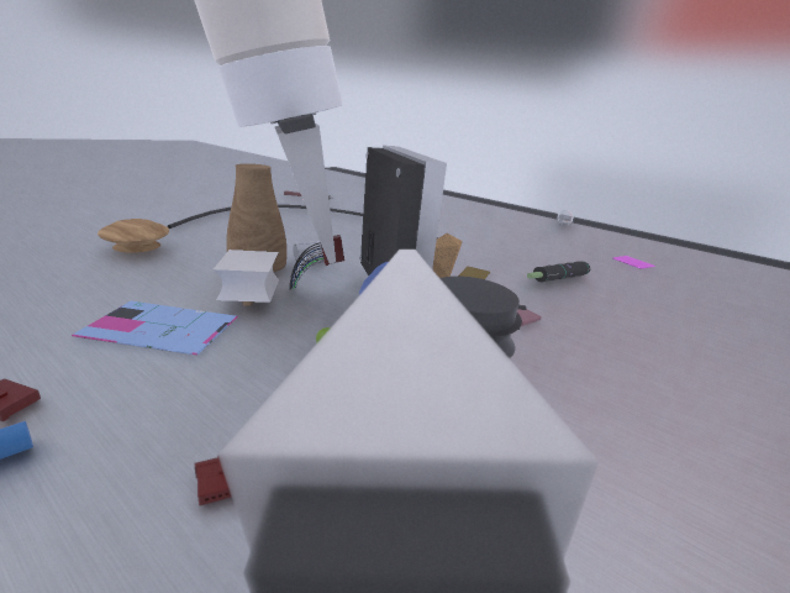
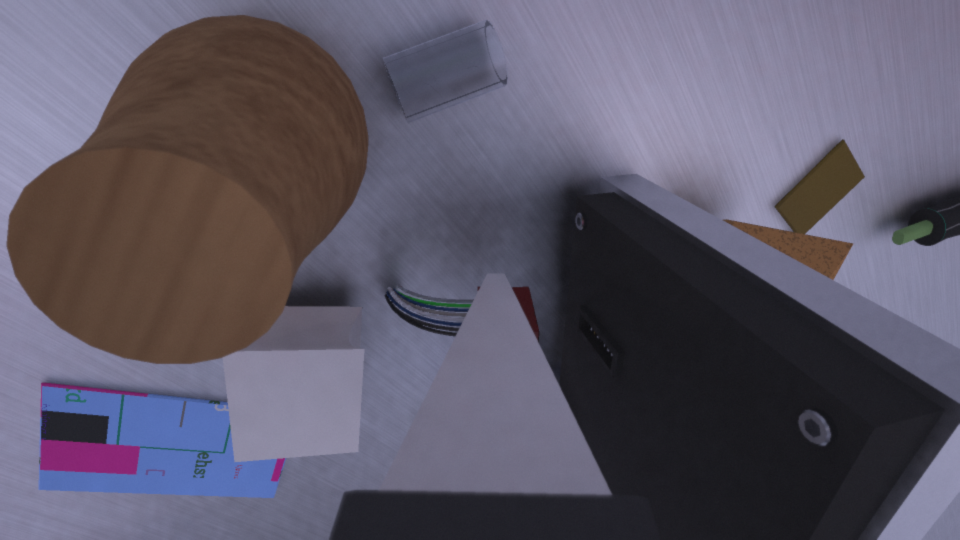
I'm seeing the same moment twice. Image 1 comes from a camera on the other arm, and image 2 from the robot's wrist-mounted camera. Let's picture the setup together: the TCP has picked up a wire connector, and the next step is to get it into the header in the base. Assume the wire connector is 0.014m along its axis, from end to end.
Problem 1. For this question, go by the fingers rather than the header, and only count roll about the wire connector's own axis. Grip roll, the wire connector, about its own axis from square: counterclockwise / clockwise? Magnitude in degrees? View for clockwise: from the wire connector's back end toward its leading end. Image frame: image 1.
clockwise, 5 degrees
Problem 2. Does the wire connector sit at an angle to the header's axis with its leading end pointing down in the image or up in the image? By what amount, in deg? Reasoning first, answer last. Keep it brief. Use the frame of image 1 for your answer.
Leading end at (342, 247)
10 mm back along its center line: (328, 250)
If it were straight, that would be at (328, 247)
The difference has a component of 2.7 px down in the image
At about 1.42 px/mm, that's 2.7 / 1.42 = 1.9 mm
Its back end leans asin(1.9 / 10) = 11° that way, so its leading end points up in the image
So: up, 11 degrees
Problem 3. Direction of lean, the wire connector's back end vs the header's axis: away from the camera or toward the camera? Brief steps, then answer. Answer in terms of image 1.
If it were straight, the wire connector would be seen about 80° from end-on
It's seen about 83° from end-on
Its back end leans 83 - 80 = 3° away from the camera, so its leading end points toward the camera
So: away
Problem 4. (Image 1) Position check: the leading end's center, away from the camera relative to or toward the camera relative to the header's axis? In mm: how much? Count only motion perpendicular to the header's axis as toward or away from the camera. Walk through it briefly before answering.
Image 1: leading end at (342, 247), header at (369, 247)
Image 2: leading end at (533, 314), header at (594, 340)
Let g be the gap along the axis, d the offset away from image 1's camera, and s the offset downward in image 1
s ≈ 0.1 mm
In image 1 it looks 19.0 mm out along the axis: 0.97 g + 0.24 d = 19.0
In image 2 it looks -9.4 mm across the axis (down is positive): -0.92 d - 0.38 s = -9.4
Solving: g = 17.1 mm, d = 10.2 mm
So: away, 10.2 mm
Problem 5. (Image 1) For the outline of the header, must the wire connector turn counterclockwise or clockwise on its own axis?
counterclockwise
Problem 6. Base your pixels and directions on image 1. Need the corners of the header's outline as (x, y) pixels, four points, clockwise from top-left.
(369, 233), (370, 235), (368, 262), (367, 259)
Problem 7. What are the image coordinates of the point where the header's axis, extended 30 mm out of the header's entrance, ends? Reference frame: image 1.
(326, 247)
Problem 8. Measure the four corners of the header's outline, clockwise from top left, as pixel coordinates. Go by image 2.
(580, 313), (612, 354), (610, 370), (578, 327)
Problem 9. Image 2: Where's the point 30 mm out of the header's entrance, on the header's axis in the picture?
(490, 358)
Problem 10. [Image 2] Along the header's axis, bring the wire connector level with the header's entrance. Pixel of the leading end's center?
(592, 304)
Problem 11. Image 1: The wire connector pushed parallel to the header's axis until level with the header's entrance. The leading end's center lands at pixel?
(365, 247)
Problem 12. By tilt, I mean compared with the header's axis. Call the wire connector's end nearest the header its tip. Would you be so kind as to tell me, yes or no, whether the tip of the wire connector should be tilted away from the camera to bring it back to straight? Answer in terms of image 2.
Yes
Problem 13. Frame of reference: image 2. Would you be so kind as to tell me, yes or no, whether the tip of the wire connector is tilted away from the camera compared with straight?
No
